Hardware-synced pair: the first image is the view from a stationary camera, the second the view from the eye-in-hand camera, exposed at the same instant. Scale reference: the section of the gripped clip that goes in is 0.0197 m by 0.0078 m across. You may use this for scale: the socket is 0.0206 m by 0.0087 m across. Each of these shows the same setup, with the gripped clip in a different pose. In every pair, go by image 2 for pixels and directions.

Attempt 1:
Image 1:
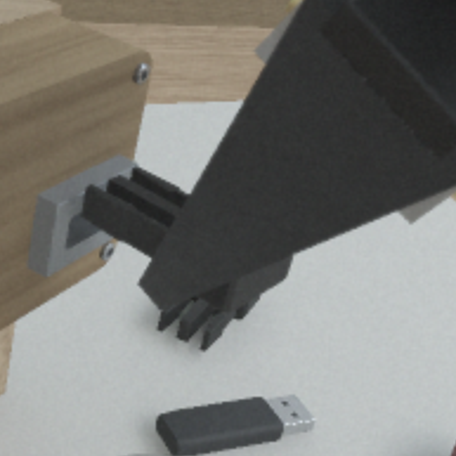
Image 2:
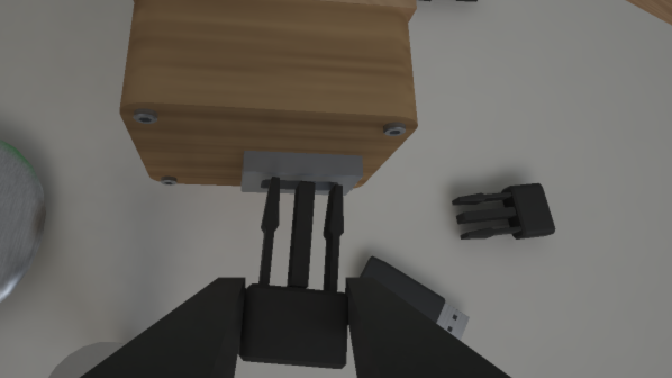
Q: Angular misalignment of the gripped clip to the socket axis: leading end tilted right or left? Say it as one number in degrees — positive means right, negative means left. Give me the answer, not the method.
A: 5
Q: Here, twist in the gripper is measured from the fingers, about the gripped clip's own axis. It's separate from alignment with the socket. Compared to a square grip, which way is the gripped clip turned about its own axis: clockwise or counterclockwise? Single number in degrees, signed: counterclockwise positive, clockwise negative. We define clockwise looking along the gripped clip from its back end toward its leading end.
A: -9
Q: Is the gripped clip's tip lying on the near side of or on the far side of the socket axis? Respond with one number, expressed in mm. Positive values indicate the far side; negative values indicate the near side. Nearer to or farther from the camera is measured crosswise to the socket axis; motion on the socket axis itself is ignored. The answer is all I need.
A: -8
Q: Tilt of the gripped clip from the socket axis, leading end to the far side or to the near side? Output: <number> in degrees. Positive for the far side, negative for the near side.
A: 0
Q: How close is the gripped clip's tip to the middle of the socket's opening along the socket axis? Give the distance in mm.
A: 2 mm

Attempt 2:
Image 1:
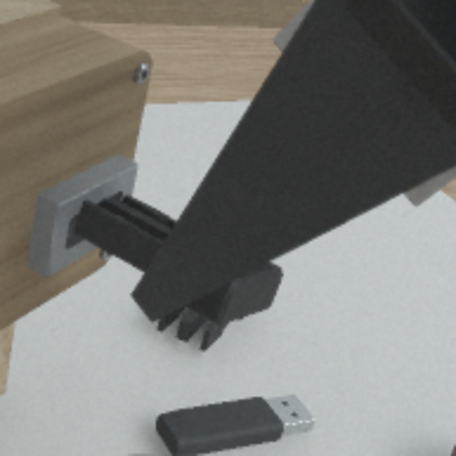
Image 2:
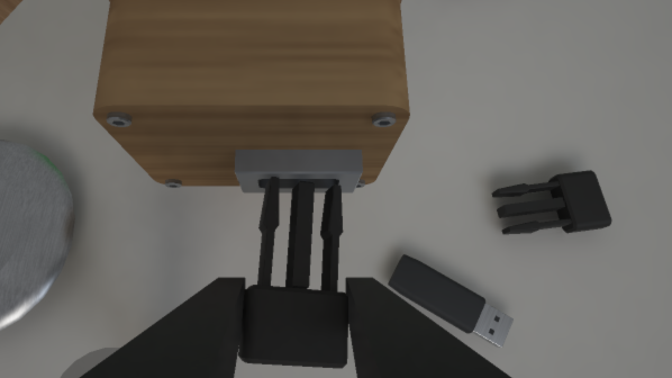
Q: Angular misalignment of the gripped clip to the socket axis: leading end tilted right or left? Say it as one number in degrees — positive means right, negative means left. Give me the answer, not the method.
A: 4
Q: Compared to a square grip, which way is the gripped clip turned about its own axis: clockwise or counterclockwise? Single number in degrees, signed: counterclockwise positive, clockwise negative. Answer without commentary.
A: -13
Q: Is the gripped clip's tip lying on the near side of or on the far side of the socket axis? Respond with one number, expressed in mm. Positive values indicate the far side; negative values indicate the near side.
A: -2
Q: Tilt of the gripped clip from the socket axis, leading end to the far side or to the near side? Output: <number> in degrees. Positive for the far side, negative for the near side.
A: 0
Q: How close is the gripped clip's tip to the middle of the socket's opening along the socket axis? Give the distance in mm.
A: 1 mm

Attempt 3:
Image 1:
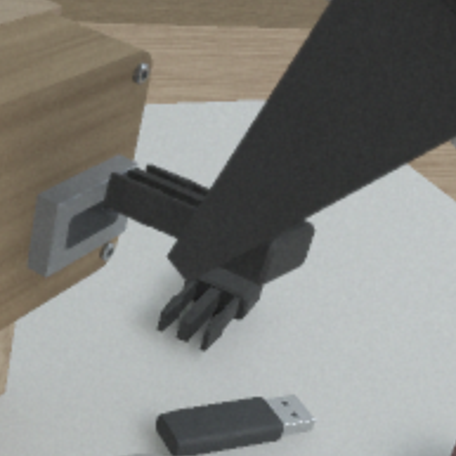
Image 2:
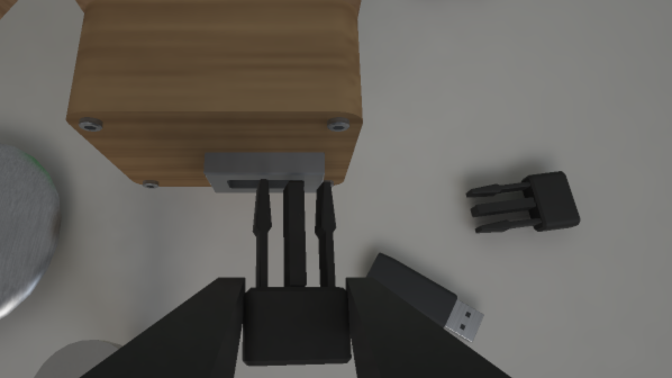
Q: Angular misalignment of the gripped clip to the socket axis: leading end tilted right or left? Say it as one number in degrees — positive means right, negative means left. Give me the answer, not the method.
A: -1
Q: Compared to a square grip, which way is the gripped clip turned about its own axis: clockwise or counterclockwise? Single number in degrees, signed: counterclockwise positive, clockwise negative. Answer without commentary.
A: -11
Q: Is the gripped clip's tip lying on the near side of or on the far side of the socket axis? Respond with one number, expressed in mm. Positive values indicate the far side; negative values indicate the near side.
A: -8
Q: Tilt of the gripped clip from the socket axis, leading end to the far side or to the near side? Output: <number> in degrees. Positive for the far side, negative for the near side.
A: 2
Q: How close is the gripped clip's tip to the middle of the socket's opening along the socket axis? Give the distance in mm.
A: 2 mm

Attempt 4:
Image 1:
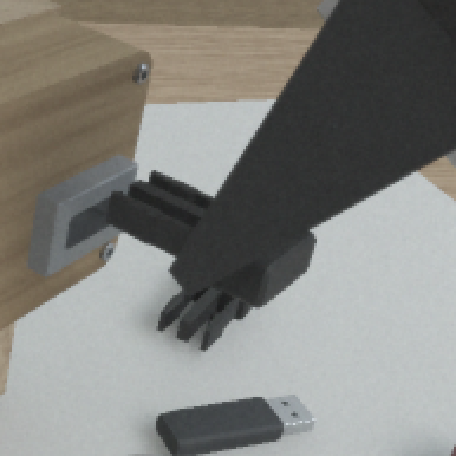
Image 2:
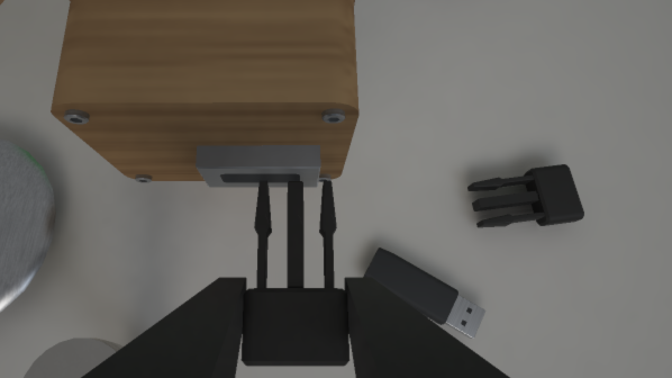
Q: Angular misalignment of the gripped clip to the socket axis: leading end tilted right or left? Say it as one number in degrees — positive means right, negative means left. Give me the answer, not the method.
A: 0
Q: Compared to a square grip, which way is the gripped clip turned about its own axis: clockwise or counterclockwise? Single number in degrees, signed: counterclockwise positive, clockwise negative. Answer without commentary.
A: 0
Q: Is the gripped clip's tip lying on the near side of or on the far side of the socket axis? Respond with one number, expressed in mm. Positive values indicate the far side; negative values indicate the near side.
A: -5
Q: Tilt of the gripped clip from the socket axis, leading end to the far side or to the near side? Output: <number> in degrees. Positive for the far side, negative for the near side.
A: 1
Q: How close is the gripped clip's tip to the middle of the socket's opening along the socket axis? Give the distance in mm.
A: 3 mm

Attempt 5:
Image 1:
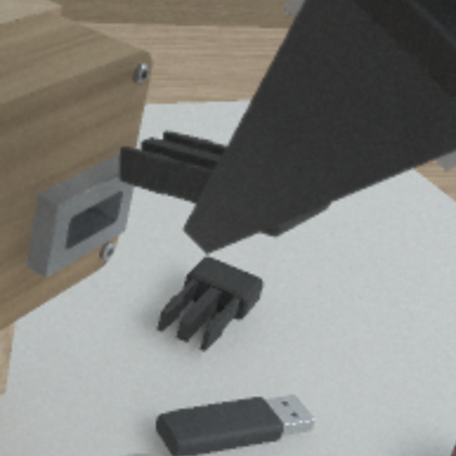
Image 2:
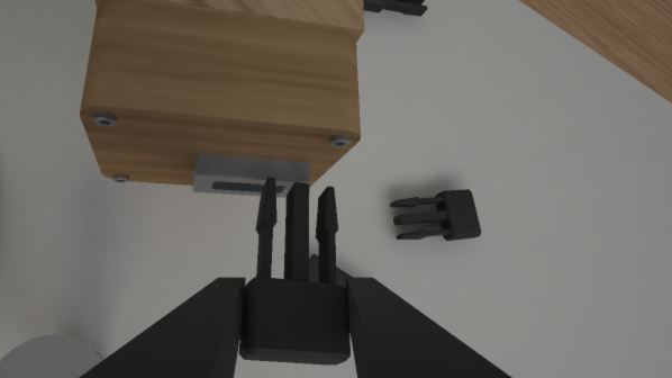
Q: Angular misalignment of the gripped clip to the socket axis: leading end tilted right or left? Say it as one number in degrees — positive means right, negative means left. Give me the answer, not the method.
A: 2
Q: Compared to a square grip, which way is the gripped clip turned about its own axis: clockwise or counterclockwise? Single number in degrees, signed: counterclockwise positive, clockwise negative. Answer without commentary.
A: -16
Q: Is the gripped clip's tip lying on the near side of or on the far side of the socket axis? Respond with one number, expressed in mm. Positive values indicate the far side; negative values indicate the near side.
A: -12
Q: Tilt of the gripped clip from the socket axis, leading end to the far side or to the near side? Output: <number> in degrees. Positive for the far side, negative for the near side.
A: 11
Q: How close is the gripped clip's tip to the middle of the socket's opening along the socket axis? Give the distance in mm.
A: 3 mm

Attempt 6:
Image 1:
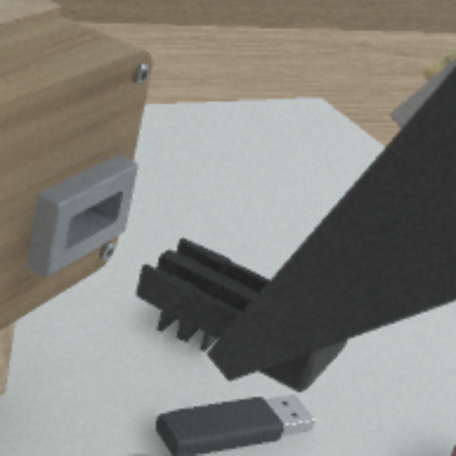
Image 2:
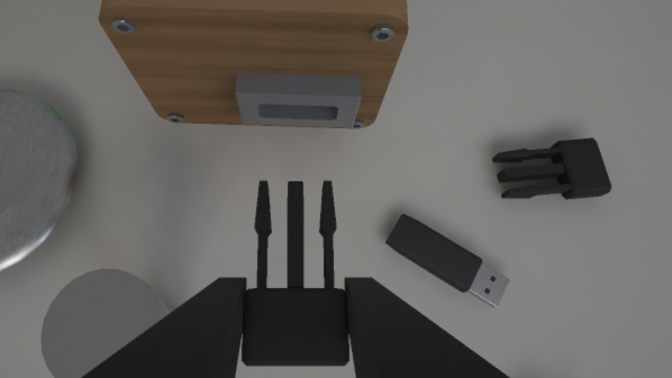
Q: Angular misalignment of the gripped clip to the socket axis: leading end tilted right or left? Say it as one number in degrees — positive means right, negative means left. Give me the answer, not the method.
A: -2
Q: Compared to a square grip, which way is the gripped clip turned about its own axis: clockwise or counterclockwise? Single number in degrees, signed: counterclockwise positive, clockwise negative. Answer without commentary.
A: 0
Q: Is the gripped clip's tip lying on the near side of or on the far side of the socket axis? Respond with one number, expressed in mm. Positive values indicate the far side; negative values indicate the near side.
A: 3
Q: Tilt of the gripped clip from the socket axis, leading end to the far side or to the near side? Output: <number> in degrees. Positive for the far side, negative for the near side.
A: -1
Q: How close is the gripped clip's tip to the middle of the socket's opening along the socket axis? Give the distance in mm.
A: 19 mm
